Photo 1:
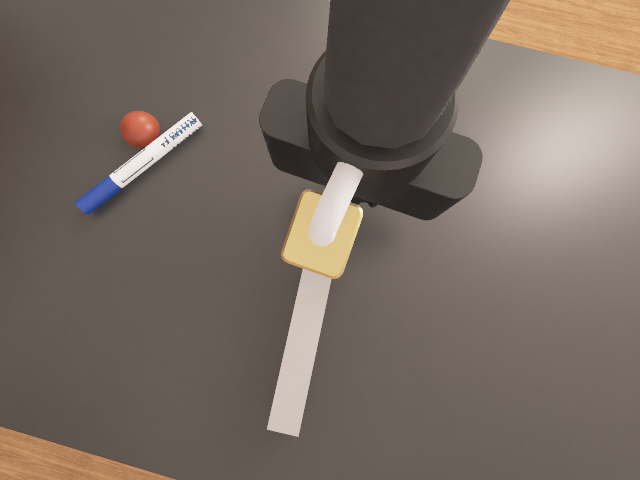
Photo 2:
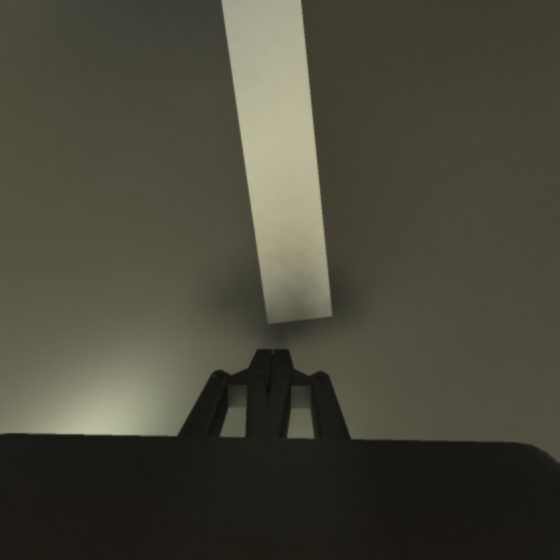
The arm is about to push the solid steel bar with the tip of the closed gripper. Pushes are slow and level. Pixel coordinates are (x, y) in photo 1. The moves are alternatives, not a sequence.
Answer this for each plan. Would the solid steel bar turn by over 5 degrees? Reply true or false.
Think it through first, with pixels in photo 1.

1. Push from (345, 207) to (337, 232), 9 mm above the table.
Center of mass: (307, 318)
Looking along the push, its line passes 1 mm left of the center of mass.
That leaves almost no lever to turn it.
Answer: false

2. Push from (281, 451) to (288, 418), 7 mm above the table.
Center of mass: (307, 318)
Looking along the push, its line passes 2 mm right of the center of mass.
That leaves almost no lever to turn it.
Answer: false

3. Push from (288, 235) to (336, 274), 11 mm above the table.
Center of mass: (307, 318)
Looking along the push, its line passes 47 mm left of the center of mass.
Pushing on the left turns it clockwise.
Answer: true
